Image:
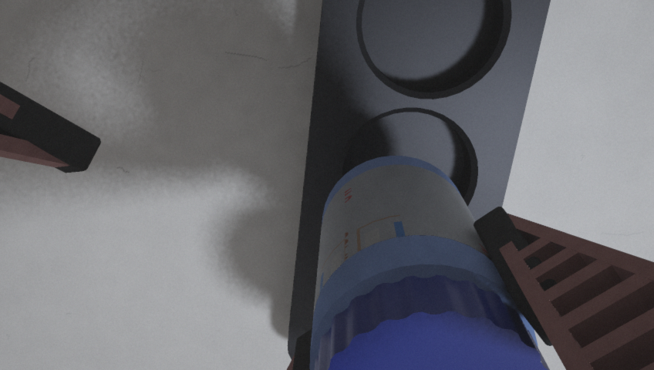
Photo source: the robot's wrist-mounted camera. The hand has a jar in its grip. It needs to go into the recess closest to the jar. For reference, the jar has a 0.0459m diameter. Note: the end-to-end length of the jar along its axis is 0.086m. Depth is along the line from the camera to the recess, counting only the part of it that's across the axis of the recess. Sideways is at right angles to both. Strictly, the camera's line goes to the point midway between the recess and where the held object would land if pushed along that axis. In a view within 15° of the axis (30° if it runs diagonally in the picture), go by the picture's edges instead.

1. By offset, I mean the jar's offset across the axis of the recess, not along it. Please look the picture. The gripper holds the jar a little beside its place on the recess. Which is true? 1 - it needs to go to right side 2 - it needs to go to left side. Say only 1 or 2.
1
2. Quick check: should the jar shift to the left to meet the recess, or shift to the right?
It should shift to the right.
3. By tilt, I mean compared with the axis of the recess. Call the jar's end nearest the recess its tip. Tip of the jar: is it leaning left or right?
Right.
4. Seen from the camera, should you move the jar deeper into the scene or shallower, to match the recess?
Shallower
